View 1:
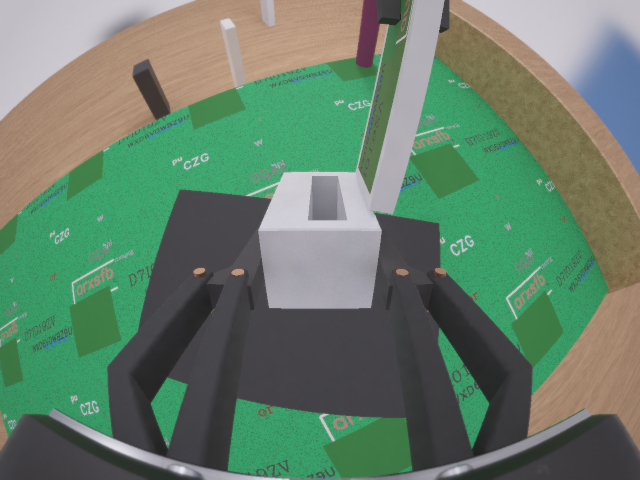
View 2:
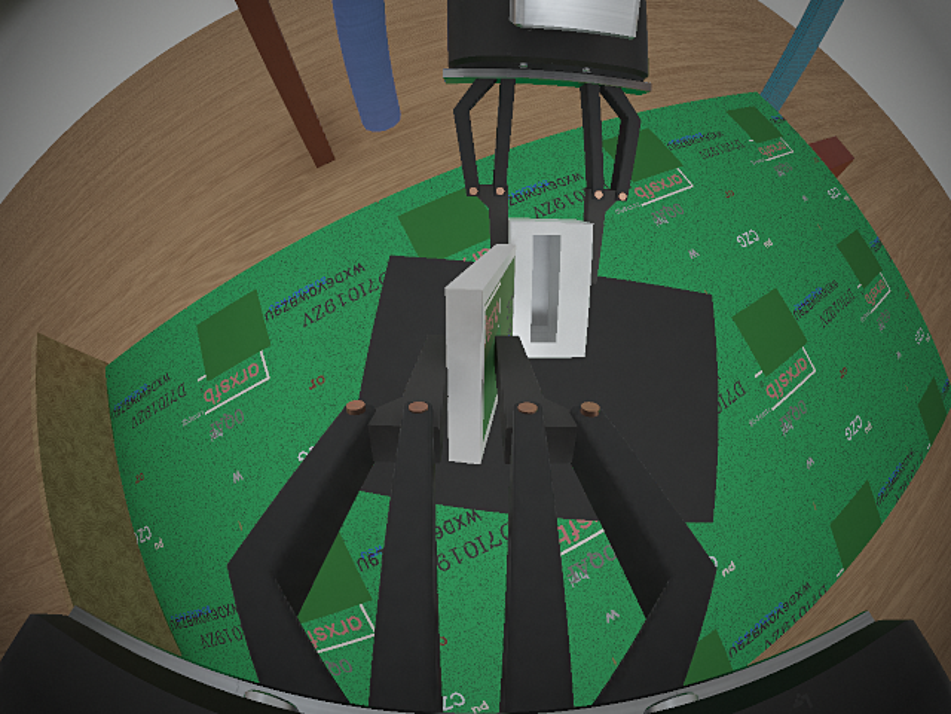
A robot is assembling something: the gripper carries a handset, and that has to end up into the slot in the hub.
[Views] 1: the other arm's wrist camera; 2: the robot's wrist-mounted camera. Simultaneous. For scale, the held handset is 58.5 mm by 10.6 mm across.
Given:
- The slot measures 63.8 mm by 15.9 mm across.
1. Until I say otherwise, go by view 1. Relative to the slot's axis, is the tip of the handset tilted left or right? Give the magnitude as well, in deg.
10° left
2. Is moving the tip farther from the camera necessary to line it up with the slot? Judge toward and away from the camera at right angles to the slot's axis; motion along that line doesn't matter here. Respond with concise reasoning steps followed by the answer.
View 1: tip at (370, 190), slot at (326, 193)
View 2: tip at (505, 295), slot at (545, 290)
Let g be the gap along the axis, d the offset away from view 1's camera, and s the offset to the right in view 1
s ≈ 22.9 mm
In view 1 it looks 2.1 mm out along the axis: 0.94 g + 0.34 d - 0.03 s = 2.1
In view 2 it looks -19.9 mm across the axis (right is positive): -0.7 d - 0.71 s = -19.9
Solving: g = 1.1 mm, d = 5.2 mm
Answer: No
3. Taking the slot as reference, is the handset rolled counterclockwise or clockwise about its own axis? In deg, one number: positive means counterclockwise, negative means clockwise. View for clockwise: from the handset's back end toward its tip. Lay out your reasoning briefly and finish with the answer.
Across its tip, its midline runs from (360, 188) to (380, 192)
Matched to the slot, that would run from (361, 188) to (380, 192)
So it's rolled about 1° clockwise
Answer: -1
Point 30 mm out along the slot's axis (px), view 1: (326, 134)
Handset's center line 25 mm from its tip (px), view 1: (382, 143)
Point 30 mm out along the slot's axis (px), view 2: (555, 303)
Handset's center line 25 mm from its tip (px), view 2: (500, 306)
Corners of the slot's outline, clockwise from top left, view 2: (532, 234), (561, 235), (556, 342), (530, 342)
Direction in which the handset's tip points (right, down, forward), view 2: [0.17, -0.37, 0.91]
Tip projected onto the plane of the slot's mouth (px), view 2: (505, 294)
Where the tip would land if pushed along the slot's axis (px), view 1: (370, 192)
